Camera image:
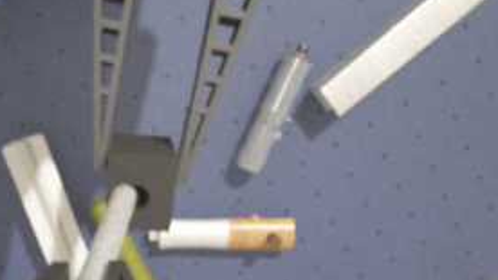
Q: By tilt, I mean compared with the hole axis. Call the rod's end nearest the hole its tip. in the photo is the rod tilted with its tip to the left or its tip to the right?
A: right
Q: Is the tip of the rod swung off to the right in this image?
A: Yes.
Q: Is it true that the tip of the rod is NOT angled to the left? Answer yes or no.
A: yes
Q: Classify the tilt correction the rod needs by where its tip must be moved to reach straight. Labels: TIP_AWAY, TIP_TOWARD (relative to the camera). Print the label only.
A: TIP_AWAY
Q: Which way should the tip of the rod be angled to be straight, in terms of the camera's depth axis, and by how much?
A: Away from the camera, 10°
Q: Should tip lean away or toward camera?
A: away
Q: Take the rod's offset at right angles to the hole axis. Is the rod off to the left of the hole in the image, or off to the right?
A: It's off to the left.
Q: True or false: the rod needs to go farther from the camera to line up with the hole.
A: True
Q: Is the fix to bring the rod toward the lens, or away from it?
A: Away from the lens, 2.0 mm.
